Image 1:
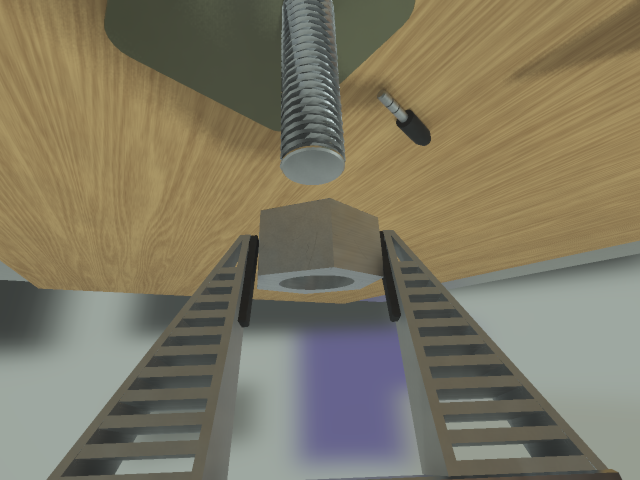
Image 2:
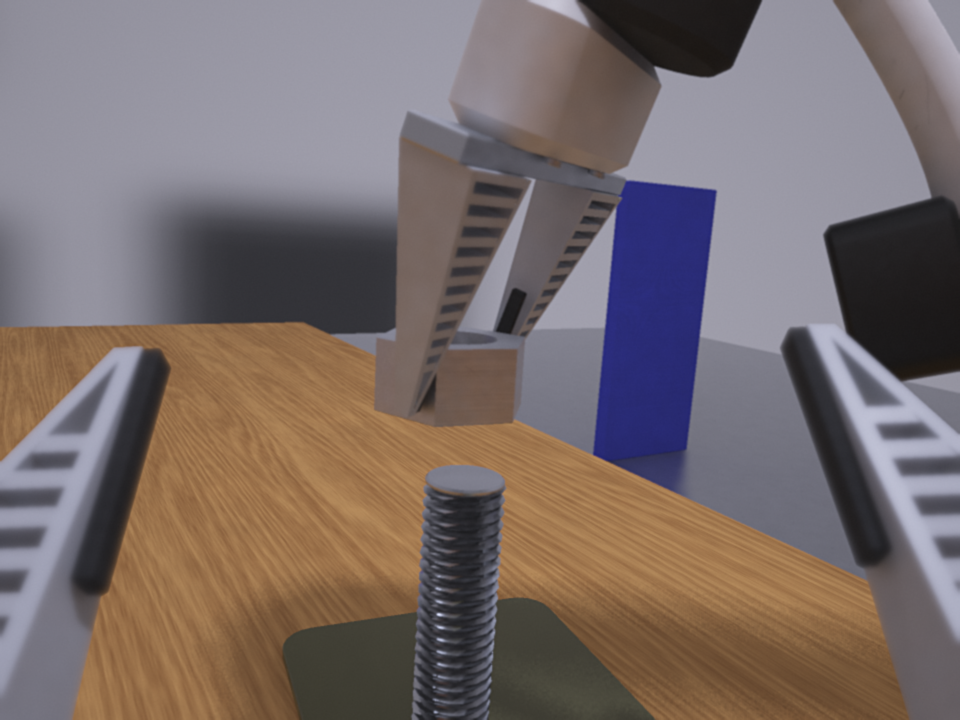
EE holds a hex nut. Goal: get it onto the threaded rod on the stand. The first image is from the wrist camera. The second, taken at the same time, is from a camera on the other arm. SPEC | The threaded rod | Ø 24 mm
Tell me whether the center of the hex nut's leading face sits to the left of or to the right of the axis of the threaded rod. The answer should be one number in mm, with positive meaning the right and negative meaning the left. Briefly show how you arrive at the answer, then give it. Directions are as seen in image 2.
Leading end at (450, 407), threaded rod at (465, 477)
Gap along the axis ≈ 19.5 mm
Pushed straight on, it lands at (446, 472)
Its miss has a component of 19.4 px to the left
Scale that way ≈ 3.46 px/mm
Offset = 19.4 / 3.46 = 5.6 mm
=> -5.6
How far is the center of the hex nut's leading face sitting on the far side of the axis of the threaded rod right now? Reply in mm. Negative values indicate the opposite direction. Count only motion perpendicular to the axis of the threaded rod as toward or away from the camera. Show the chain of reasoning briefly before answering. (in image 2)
Image 2: leading end at (450, 407), threaded rod at (465, 477)
Image 1: leading end at (314, 226), threaded rod at (313, 169)
Let g be the gap along the axis, d the offset away from image 2's camera, and s the offset to the right in image 2
s ≈ -5.6 mm
In image 2 it looks 19.3 mm out along the axis: 0.94 g + 0.33 d = 19.3
In image 1 it looks 0.0 mm across the axis (right is positive): -0.89 d - 0.46 s = 0.0
Solving: g = 19.5 mm, d = 2.9 mm
=> 2.9
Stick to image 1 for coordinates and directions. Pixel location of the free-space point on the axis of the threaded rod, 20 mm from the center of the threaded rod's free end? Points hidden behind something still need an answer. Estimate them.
(314, 220)
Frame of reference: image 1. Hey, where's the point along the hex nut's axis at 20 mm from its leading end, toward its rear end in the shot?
(316, 282)
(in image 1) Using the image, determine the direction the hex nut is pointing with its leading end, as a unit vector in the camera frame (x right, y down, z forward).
[-0.04, -0.94, 0.33]
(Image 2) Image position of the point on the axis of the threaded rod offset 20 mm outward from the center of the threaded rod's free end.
(469, 409)
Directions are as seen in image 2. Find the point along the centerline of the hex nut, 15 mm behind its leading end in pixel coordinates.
(452, 356)
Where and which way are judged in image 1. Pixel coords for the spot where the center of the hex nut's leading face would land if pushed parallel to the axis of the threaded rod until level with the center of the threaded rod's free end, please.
(313, 178)
